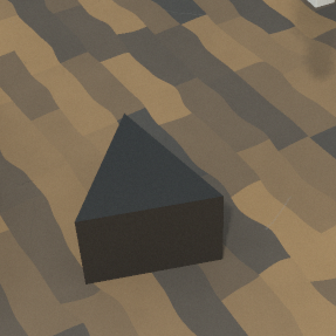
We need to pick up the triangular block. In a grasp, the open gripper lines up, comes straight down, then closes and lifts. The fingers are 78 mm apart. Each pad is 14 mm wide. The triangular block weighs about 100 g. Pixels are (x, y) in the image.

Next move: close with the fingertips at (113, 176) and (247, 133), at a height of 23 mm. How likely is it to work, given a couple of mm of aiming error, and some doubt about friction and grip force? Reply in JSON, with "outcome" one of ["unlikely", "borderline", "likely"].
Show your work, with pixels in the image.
Way in: a finger hits the triangular block at (112, 154).
Answer: {"outcome": "unlikely"}
